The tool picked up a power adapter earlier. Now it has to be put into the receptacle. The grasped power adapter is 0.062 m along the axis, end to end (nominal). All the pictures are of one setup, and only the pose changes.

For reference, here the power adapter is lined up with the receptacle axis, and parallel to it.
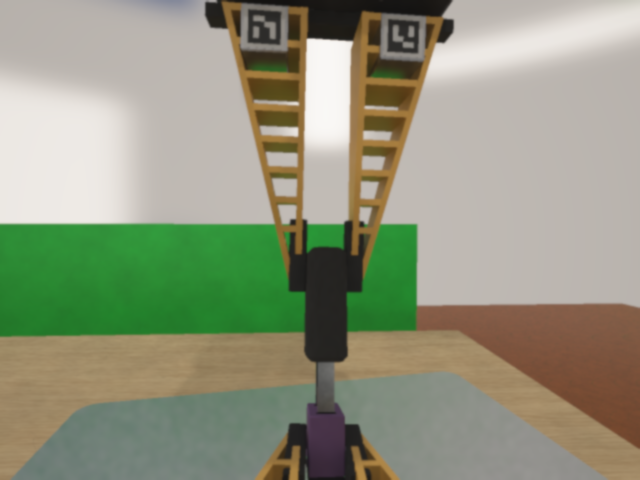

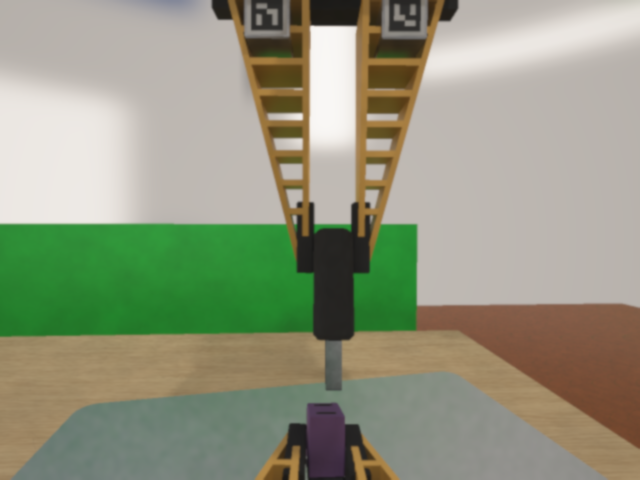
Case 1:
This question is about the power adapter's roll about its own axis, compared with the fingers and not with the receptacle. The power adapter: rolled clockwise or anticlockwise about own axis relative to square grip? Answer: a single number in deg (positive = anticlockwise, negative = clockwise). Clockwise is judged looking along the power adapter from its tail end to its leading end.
0

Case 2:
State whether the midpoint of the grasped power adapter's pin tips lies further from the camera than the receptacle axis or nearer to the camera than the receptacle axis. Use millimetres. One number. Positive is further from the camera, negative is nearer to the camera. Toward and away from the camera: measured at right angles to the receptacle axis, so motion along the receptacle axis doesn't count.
0

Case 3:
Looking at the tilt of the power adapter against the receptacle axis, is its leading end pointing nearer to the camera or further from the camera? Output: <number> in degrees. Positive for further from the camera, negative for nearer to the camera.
0

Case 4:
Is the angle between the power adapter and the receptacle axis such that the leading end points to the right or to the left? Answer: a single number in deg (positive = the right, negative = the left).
0

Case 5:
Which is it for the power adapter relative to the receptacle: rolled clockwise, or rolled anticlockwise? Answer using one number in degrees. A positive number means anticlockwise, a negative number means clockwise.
-4
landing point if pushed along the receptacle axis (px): (333, 408)
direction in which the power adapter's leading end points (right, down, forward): [-0.01, 0.97, -0.23]
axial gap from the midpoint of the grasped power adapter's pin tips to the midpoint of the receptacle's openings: 8 mm

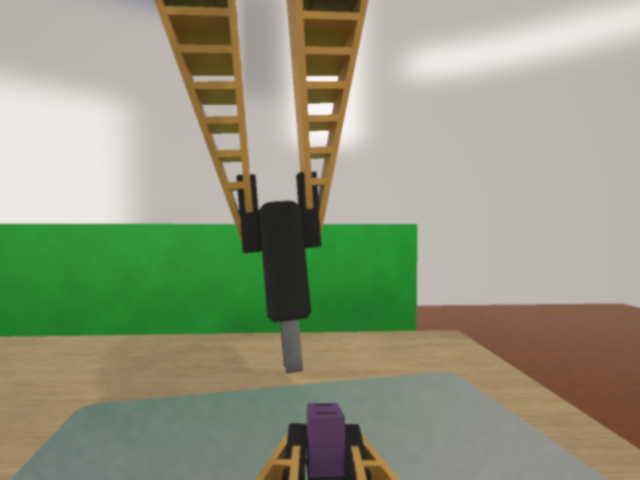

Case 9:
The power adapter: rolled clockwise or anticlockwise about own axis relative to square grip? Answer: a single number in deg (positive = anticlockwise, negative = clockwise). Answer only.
0

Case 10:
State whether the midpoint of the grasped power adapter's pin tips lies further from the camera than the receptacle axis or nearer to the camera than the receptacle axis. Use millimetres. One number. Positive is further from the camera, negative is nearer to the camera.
-8

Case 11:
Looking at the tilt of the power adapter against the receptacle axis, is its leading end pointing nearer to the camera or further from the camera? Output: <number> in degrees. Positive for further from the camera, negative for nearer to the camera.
3

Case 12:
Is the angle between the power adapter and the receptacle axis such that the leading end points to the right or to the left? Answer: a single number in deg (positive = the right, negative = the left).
7

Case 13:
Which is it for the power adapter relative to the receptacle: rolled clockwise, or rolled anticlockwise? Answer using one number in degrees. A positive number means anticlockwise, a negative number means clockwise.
4
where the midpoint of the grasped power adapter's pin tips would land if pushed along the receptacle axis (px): (292, 414)
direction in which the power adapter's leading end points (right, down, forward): [0.11, 0.98, -0.16]
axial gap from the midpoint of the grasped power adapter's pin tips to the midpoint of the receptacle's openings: 16 mm

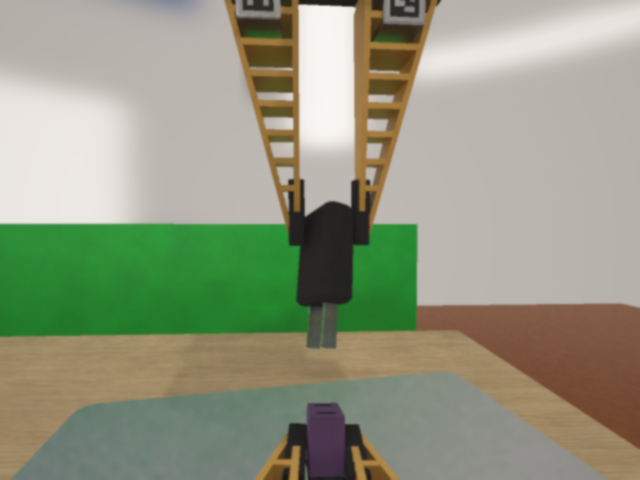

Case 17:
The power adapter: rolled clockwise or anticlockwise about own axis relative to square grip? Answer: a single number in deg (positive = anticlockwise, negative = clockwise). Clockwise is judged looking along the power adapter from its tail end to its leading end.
26

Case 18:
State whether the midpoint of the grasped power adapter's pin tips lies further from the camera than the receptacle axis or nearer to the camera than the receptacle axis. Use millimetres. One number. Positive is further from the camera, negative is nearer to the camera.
4

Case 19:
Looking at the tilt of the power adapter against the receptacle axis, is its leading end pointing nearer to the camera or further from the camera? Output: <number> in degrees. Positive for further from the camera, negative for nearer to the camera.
-6

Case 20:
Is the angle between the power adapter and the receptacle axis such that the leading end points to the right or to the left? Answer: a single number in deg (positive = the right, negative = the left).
-2

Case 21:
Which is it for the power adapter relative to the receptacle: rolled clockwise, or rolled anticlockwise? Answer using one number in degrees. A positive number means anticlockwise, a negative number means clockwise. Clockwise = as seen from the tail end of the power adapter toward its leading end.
26
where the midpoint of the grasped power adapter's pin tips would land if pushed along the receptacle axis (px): (320, 406)
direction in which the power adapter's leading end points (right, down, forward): [-0.05, 0.94, -0.33]
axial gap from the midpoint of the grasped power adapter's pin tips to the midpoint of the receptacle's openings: 22 mm

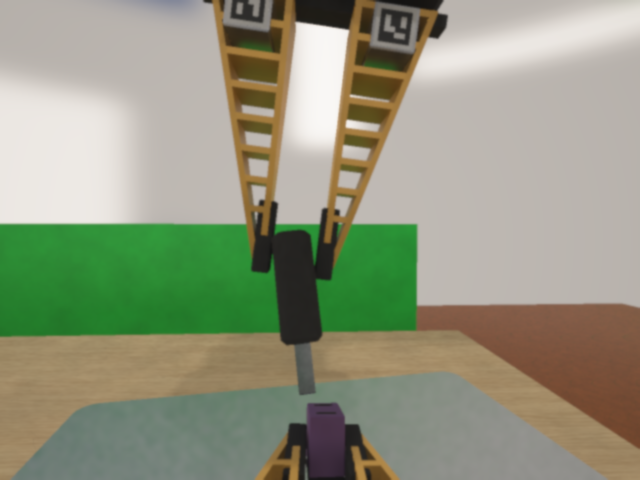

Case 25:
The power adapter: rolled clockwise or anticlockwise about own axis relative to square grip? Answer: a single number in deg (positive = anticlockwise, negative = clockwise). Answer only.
0

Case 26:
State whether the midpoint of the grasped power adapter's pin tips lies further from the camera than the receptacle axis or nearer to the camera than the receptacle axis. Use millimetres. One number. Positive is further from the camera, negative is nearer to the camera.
-2

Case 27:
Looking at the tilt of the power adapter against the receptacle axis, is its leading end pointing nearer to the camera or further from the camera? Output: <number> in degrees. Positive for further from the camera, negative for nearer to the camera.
-1

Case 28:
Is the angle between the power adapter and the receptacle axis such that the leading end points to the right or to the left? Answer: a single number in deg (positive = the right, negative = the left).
7

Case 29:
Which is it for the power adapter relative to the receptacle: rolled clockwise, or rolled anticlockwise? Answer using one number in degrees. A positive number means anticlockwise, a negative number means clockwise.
0
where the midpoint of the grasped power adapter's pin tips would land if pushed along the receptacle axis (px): (306, 409)
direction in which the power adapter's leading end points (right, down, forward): [0.12, 0.96, -0.23]
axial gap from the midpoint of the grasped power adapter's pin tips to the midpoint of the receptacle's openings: 7 mm

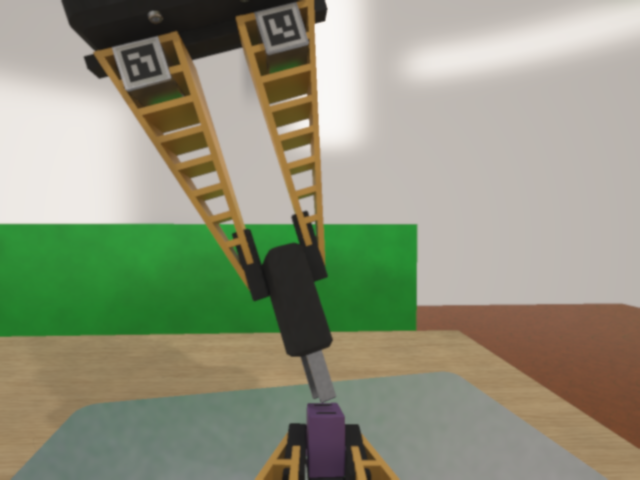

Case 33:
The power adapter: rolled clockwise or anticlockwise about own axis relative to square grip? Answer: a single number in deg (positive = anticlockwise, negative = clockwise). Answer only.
14

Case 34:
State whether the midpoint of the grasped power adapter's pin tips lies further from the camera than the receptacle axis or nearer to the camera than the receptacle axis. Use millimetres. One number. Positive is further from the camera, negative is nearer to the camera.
2

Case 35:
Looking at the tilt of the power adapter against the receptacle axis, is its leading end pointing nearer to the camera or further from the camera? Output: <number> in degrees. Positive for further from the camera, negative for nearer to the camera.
-1

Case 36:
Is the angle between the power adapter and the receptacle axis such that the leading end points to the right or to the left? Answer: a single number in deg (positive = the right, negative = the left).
19

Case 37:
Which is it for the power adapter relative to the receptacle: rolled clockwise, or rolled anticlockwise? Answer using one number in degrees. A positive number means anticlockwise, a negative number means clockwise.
11
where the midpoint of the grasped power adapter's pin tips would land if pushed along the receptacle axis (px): (324, 407)
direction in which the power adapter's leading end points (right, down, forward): [0.31, 0.92, -0.23]
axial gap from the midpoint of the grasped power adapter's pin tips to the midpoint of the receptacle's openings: 4 mm

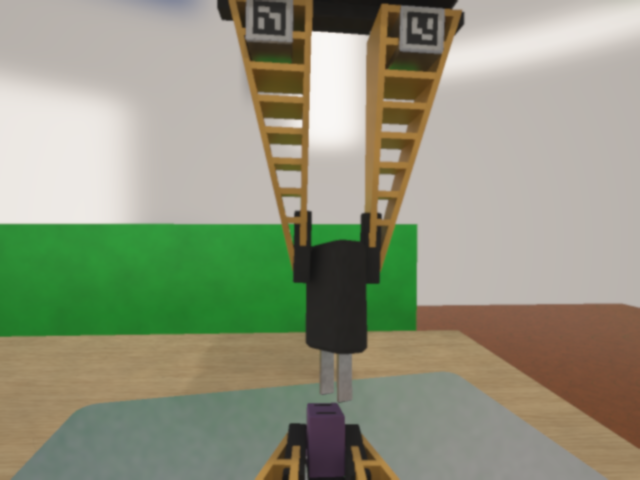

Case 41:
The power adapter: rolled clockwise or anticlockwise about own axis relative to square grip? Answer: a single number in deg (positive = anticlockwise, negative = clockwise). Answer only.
27

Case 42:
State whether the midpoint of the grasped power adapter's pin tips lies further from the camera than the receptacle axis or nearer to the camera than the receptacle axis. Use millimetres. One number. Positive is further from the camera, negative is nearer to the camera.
3

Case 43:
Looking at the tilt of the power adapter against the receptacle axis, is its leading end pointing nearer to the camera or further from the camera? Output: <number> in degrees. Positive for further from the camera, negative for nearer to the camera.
3

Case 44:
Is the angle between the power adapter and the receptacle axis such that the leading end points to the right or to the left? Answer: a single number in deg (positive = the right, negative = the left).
0

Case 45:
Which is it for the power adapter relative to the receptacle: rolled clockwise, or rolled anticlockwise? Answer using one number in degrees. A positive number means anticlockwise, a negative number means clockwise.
27
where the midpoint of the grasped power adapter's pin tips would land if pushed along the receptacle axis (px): (335, 407)
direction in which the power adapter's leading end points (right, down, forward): [0.00, 0.99, -0.17]
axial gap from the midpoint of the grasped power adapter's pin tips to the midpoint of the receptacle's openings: 4 mm

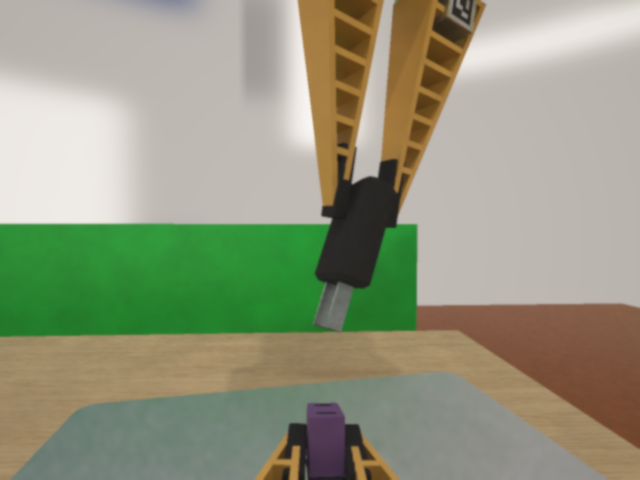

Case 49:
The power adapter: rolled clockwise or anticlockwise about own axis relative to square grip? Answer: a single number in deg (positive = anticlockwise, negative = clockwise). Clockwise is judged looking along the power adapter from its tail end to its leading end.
-9

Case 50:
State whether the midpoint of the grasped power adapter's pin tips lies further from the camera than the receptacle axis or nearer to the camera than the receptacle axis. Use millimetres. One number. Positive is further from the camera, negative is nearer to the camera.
-6

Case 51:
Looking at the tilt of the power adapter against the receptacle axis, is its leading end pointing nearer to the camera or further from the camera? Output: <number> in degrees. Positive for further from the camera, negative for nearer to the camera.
-2

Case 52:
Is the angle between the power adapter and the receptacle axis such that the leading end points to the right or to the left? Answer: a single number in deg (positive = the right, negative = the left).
-17

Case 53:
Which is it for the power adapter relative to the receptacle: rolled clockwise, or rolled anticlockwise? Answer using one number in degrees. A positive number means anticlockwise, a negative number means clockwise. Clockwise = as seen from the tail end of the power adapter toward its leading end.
19
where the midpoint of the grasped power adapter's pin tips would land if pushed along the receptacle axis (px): (325, 412)
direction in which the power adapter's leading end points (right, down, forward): [-0.30, 0.92, -0.24]
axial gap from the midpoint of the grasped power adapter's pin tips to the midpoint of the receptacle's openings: 31 mm
